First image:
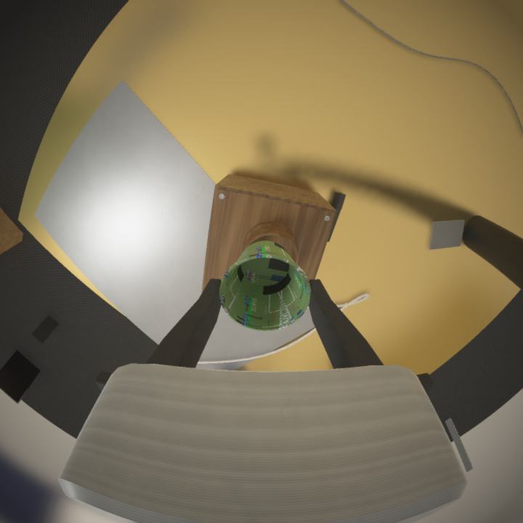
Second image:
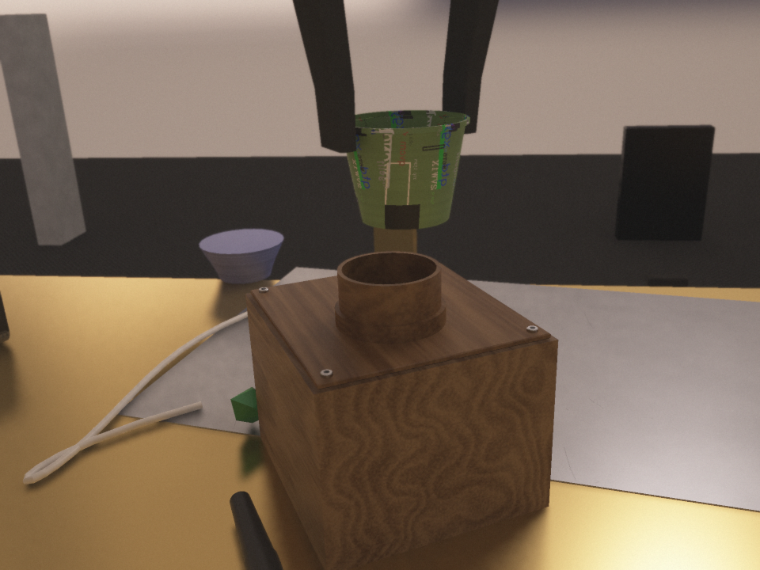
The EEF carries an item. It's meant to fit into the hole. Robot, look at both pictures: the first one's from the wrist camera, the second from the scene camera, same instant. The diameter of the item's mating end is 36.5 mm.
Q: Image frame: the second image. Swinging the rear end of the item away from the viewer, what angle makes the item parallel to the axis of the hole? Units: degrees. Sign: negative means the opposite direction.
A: -0.3
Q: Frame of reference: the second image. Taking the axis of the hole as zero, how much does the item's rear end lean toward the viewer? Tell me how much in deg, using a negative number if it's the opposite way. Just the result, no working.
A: -0.3
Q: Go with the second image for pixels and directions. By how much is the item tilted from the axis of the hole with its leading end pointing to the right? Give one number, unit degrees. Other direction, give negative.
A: 0.0
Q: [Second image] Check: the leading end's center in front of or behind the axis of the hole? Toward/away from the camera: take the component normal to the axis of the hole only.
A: In front
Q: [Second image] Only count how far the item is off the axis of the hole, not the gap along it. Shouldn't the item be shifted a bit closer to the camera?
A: No
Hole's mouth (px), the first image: (270, 259)
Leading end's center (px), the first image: (265, 264)
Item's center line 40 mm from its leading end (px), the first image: (265, 296)
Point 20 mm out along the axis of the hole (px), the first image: (271, 270)
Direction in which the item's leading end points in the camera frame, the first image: [0.02, -0.44, 0.90]
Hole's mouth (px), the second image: (389, 267)
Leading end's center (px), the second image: (405, 217)
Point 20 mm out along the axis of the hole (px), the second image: (387, 222)
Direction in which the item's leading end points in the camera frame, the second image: [0.03, 0.94, 0.35]
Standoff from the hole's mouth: 23.0 mm
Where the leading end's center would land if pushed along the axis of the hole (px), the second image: (406, 269)
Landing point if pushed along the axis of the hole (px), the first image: (265, 251)
